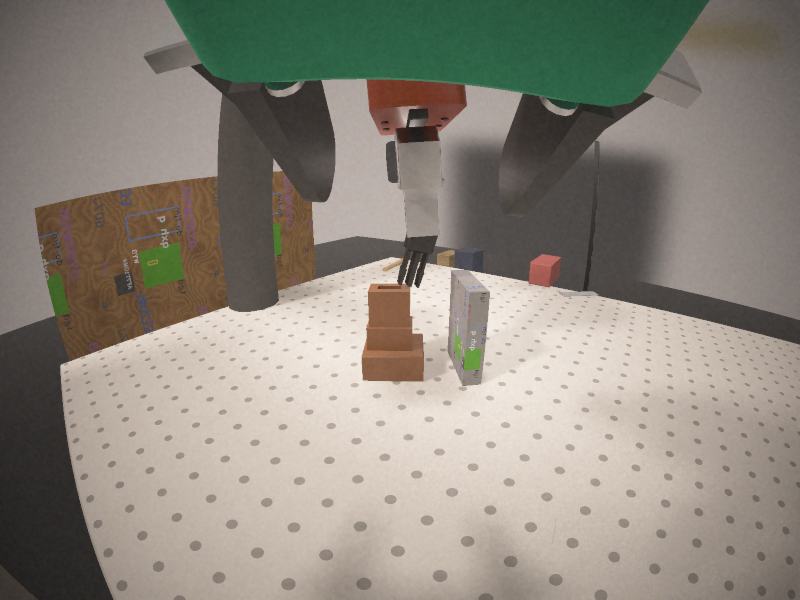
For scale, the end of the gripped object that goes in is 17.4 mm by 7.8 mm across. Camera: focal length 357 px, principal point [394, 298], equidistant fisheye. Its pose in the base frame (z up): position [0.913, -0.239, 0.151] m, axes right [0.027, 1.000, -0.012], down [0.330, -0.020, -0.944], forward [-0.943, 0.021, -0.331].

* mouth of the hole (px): [389, 287]
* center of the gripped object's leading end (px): [407, 284]
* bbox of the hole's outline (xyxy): [377, 285, 401, 289]
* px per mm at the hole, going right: 1.3
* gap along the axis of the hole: 2 mm
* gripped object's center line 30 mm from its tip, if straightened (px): [407, 245]
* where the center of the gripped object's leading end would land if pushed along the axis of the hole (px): [407, 287]
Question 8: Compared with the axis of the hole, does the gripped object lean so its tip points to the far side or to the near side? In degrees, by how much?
far side, 3°
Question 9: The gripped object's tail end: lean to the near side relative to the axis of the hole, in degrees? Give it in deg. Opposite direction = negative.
3
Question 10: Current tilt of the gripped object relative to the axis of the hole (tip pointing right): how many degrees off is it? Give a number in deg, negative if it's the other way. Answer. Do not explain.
-15
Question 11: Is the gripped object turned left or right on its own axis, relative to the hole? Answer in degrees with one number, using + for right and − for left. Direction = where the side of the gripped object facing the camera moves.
18
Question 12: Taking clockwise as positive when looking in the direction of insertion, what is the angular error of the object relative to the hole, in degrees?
-18°
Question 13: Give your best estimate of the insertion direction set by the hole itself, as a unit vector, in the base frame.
[0.00, 0.00, -1.00]
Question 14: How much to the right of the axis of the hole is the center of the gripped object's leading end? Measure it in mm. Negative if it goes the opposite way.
14
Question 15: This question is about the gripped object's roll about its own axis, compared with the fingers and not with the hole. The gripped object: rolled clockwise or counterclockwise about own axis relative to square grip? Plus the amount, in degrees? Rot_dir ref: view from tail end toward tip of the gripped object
counterclockwise, 16°
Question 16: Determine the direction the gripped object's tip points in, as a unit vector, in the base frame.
[-0.06, -0.26, -0.96]
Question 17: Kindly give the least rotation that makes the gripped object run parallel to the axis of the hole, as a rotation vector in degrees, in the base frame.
[15, -4, 0]
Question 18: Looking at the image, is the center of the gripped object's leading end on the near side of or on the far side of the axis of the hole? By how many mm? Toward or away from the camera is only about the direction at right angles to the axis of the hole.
Hard to tell from this view: somewhere between 5 mm to the near side and 6 mm to the far side. A closer look or another angle would help.
